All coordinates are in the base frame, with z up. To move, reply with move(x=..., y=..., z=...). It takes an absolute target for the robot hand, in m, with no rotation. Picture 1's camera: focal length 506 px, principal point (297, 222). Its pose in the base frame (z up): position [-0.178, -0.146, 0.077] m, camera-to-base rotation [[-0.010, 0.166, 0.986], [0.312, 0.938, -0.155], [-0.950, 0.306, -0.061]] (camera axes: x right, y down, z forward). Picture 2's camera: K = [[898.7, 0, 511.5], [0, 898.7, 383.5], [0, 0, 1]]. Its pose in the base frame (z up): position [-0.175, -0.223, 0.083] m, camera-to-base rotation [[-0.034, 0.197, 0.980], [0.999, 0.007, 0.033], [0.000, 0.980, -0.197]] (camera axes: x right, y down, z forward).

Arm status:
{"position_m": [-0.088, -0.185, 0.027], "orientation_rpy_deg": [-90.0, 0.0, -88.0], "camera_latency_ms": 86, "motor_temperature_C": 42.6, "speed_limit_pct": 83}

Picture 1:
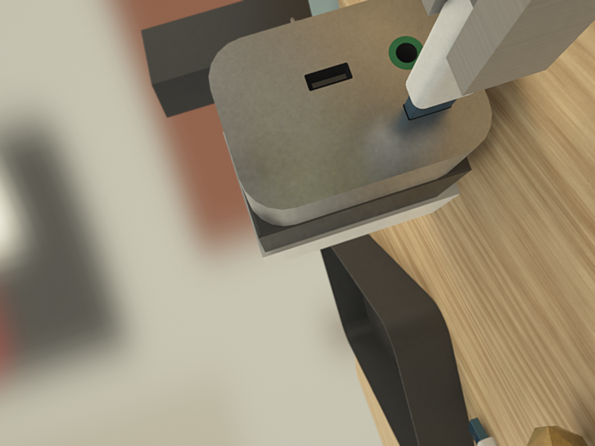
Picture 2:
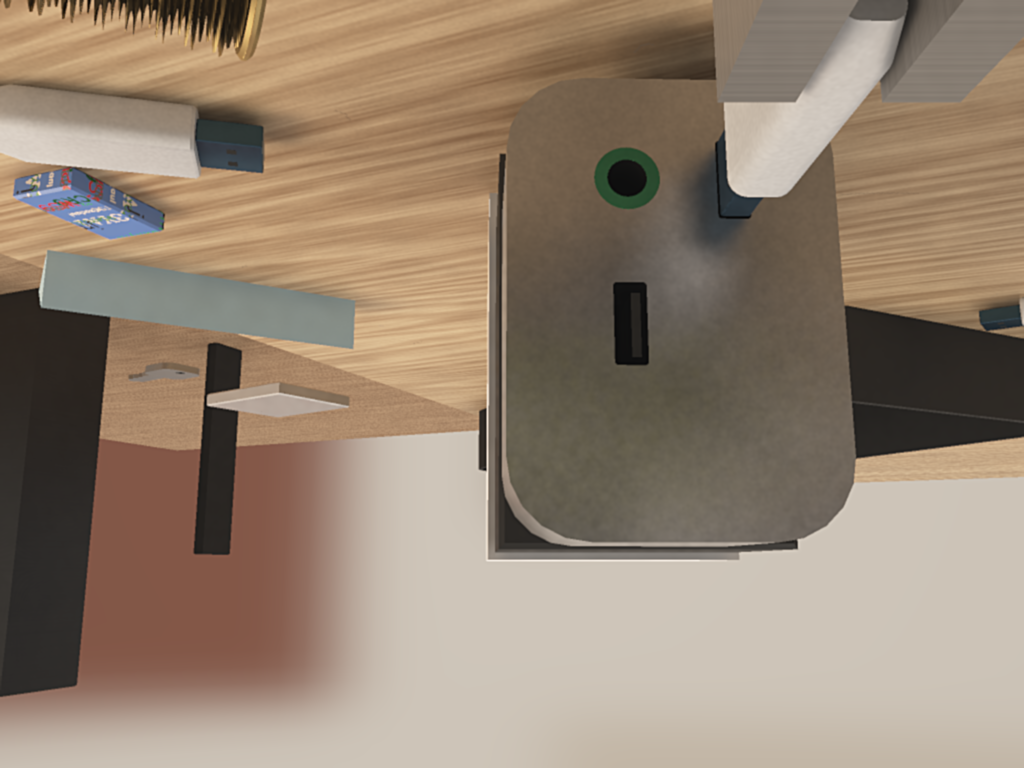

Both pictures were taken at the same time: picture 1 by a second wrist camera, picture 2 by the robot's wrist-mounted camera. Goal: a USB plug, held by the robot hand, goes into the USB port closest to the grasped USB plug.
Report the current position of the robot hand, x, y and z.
[-0.088, -0.185, 0.027]
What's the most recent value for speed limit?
83%
